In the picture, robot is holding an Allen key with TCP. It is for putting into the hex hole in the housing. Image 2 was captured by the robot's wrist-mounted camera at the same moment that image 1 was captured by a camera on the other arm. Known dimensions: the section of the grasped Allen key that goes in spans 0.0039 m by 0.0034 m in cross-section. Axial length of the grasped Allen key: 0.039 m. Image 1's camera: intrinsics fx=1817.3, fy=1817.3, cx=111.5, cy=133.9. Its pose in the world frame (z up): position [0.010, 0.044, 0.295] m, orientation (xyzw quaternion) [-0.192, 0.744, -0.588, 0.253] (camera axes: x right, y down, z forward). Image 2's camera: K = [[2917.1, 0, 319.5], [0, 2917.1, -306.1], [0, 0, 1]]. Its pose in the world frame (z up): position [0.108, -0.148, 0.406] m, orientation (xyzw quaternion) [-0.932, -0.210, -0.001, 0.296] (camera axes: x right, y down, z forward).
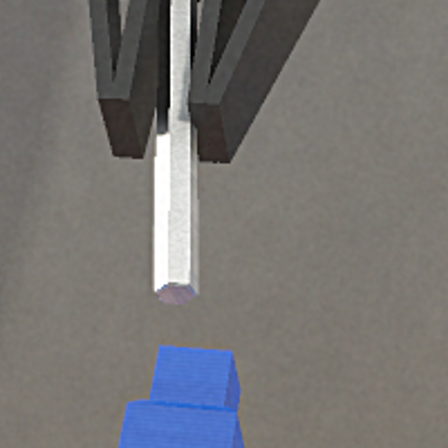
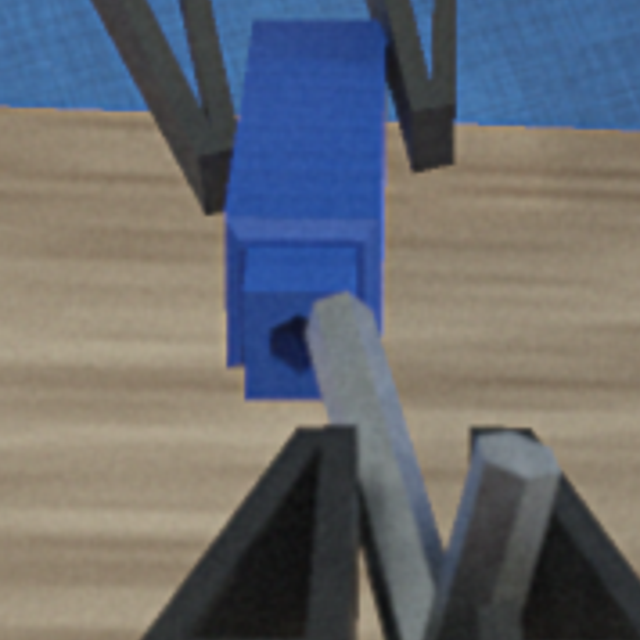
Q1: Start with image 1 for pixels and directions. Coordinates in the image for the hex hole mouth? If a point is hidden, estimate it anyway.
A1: [200, 368]
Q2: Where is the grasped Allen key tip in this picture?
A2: [175, 295]
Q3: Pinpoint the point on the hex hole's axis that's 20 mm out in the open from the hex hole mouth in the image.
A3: [232, 185]
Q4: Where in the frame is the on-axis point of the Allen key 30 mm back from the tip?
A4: [177, 38]
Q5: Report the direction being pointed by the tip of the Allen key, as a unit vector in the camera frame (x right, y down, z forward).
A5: [-0.03, 0.80, -0.61]
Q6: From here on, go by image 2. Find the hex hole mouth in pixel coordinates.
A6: [298, 346]
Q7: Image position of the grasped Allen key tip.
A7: [338, 320]
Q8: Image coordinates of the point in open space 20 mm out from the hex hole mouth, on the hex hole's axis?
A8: [284, 529]
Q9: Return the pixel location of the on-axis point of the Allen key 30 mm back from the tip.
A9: [421, 621]
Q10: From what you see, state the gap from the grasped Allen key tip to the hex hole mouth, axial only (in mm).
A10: 4.8 mm
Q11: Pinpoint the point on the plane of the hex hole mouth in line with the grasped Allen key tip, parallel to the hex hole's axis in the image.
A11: [341, 281]
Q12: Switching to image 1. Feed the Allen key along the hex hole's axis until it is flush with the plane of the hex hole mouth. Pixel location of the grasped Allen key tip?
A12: [167, 342]
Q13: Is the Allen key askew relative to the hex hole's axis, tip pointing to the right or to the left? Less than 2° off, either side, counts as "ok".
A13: Right
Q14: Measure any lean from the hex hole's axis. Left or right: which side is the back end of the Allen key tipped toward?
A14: Left
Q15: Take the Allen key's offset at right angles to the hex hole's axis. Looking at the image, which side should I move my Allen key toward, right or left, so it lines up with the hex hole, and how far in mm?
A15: Right, 3.3 mm
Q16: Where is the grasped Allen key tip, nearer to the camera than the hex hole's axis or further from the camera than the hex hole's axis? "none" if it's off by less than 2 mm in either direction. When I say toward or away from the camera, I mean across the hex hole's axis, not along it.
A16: Nearer
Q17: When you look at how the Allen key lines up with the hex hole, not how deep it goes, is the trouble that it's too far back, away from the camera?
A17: No
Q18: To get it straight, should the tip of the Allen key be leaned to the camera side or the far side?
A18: Lean it 2.4° to the far side.
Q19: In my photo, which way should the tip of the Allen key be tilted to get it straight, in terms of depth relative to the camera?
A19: Away from the camera
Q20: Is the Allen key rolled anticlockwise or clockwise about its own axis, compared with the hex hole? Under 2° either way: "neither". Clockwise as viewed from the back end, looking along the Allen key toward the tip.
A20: Clockwise
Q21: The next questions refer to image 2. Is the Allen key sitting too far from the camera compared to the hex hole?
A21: No
